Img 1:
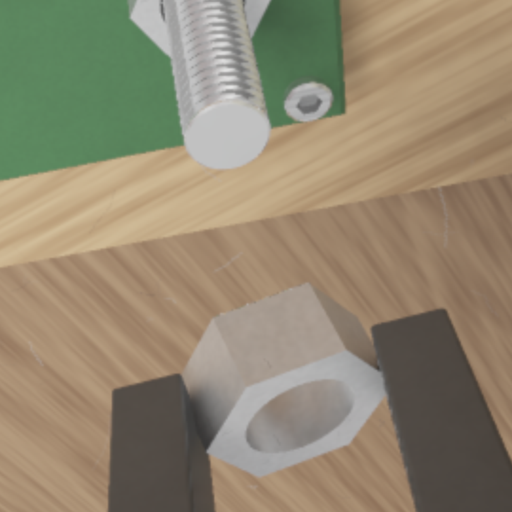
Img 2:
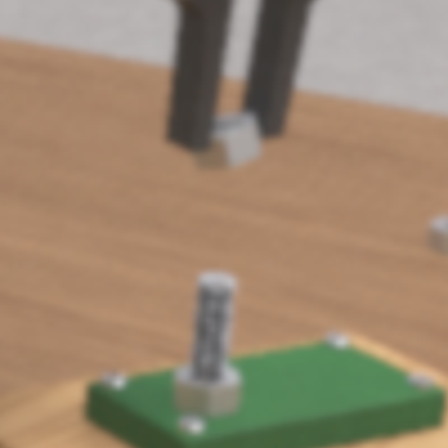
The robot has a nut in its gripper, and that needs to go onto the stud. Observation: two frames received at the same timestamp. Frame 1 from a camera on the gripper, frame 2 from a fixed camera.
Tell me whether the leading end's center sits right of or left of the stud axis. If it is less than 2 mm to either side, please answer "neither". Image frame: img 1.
neither

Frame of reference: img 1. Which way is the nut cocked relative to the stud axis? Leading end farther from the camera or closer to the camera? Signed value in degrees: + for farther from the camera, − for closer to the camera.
-6

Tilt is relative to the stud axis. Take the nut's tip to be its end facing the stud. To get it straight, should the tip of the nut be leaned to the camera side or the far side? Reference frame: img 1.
Lean it 6° to the far side.

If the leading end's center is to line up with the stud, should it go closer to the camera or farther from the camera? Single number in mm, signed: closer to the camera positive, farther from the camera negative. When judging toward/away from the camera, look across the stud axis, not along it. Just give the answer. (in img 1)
0.0

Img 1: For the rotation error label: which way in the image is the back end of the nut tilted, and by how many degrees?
Right, 14°

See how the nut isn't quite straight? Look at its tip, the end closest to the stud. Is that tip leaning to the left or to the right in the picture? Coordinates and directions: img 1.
Left

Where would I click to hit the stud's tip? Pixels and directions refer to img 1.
x=227, y=137

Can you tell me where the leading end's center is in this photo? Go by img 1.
x=265, y=348

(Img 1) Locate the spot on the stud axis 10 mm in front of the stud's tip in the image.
x=238, y=197

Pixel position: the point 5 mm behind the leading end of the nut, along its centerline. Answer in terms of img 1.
x=285, y=388

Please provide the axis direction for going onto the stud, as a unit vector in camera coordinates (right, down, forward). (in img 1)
[-0.03, -0.77, 0.64]

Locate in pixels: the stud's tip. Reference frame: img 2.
x=216, y=278

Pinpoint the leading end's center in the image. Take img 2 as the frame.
x=227, y=158

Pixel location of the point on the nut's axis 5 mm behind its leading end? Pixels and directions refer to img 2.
x=224, y=139

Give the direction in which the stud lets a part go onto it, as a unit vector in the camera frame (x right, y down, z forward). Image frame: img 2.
[0.00, 0.90, 0.43]

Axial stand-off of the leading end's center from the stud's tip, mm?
31.6 mm

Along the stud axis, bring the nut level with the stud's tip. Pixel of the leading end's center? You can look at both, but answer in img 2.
x=216, y=278

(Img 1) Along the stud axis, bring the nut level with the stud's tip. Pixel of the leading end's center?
x=226, y=137

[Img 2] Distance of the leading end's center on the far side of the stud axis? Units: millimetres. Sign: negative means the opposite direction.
0.1

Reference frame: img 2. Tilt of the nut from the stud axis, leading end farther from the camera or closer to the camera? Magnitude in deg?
farther, 4°

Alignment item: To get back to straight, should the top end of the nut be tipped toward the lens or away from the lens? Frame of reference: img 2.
The top end should be tipped 4° away from the lens.
